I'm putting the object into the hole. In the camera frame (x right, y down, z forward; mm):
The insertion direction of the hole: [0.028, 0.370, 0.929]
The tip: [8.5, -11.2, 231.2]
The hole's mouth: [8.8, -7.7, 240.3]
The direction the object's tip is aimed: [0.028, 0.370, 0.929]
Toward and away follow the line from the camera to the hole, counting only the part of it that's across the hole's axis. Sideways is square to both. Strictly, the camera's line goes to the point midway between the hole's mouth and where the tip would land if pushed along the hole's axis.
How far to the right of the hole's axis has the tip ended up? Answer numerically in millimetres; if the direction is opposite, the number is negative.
0.0
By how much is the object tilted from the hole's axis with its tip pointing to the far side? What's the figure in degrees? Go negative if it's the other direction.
0.0
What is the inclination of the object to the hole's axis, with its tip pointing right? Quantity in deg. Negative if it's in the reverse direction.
0.0
